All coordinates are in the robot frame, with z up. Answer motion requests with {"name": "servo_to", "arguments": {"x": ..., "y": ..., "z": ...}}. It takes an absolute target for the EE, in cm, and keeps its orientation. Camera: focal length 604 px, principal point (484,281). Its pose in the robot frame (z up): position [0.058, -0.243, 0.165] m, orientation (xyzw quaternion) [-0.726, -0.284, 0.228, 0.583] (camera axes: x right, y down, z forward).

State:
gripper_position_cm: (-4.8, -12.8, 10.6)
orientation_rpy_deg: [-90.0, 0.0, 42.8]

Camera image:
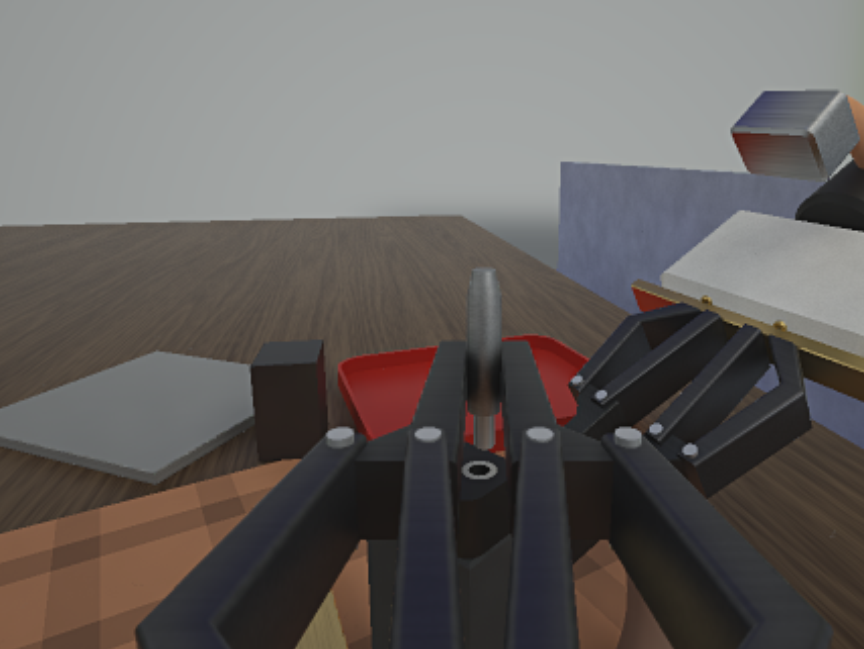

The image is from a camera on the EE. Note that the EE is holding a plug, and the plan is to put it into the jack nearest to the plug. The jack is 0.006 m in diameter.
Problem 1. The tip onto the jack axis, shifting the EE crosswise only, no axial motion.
{"name": "servo_to", "arguments": {"x": -5.0, "y": -12.7, "z": 10.6}}
